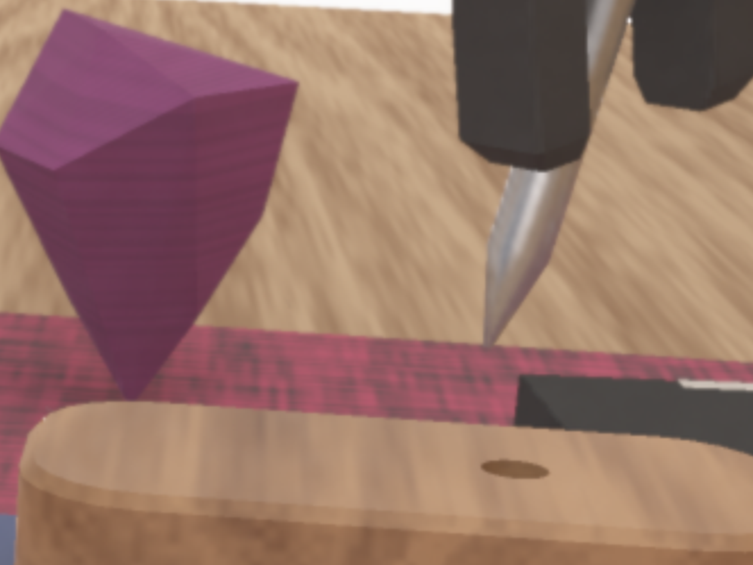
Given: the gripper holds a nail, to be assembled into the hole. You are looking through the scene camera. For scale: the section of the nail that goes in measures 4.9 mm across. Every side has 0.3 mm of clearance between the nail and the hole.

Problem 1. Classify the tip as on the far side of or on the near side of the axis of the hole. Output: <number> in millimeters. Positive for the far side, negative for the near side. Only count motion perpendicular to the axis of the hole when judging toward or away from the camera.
-9.1
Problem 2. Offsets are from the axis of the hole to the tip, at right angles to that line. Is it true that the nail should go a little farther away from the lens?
Yes
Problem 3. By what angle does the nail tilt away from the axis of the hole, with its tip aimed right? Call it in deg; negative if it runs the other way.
-12
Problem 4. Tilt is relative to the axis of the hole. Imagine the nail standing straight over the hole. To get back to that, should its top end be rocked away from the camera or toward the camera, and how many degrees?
Toward the camera, 10 degrees.
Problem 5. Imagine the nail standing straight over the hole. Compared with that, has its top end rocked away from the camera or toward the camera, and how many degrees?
Away from the camera, 10 degrees.
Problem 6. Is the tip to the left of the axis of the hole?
Yes
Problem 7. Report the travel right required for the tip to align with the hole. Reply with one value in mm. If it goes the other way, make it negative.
3.2
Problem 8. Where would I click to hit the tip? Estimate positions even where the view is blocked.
(487, 347)
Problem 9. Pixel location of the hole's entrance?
(515, 469)
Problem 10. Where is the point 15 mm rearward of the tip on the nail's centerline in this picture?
(550, 154)
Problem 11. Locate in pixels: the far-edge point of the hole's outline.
(515, 460)
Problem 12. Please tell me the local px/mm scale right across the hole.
12.6
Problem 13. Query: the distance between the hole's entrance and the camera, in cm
22.2 cm
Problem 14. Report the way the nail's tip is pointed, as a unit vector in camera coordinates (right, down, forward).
[-0.28, 0.94, 0.21]
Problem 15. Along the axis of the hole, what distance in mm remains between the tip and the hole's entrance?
11.7 mm
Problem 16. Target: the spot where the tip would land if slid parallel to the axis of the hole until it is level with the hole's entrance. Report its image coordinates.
(470, 495)
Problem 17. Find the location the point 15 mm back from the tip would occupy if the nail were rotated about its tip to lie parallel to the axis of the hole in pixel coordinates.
(509, 149)
